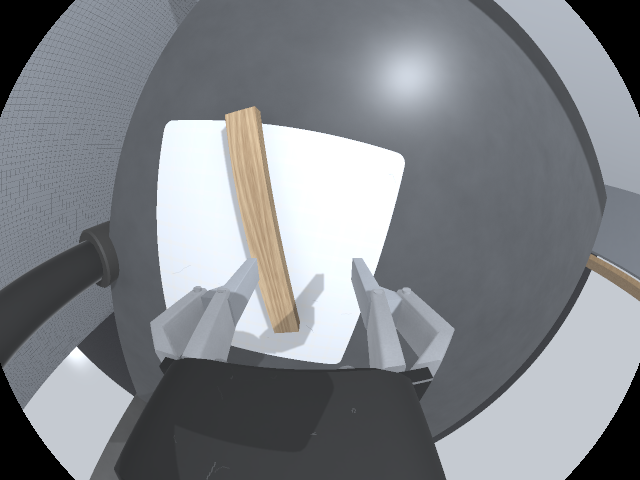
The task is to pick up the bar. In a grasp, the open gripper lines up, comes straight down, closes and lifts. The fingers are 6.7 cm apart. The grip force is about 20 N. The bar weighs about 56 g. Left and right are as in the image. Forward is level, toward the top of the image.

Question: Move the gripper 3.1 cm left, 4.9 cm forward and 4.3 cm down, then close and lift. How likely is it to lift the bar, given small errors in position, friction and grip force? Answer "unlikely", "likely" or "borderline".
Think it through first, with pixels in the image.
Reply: Open fingertips: (233, 195) and (309, 192)
Their height above the table: 0.4 cm
Way in: clear.
The fingers overlap it by 1.3 cm from their tips.
Width at the pads: 2.6 cm
Once gripped, the pads press on it head-on.
Weight: about 56 g
Center of mass: (262, 232), 3.3 cm horizontally from the middle of where it's gripped
The pads can hold that.
Answer: likely
